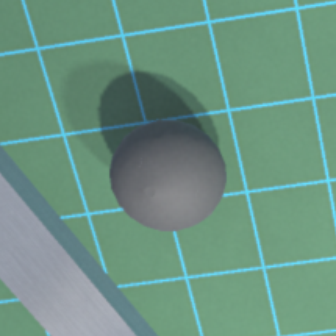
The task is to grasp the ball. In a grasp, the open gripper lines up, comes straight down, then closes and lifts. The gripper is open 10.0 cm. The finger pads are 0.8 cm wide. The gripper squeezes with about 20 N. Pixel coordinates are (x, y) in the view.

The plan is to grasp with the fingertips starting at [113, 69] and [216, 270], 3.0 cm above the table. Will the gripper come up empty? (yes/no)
no
